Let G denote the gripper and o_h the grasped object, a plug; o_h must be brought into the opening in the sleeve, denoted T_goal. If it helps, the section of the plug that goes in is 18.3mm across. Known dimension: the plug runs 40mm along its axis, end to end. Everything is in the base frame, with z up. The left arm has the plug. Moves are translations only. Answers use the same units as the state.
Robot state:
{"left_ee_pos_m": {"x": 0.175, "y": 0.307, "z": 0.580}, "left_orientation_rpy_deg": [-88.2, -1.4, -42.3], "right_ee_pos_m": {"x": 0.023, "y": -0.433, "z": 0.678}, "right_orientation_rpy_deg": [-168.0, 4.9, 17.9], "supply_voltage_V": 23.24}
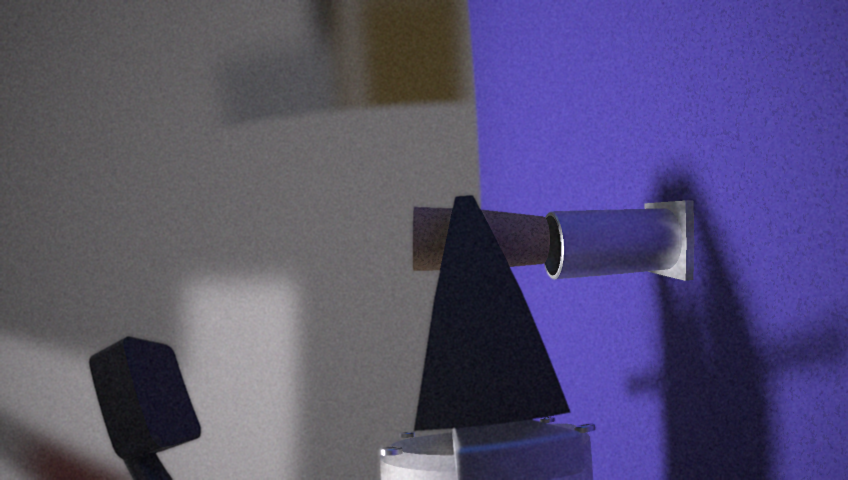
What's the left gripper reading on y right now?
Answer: 0.307 m

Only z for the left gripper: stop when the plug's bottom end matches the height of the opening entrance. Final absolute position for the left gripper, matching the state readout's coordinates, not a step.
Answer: {"x": 0.175, "y": 0.307, "z": 0.577}
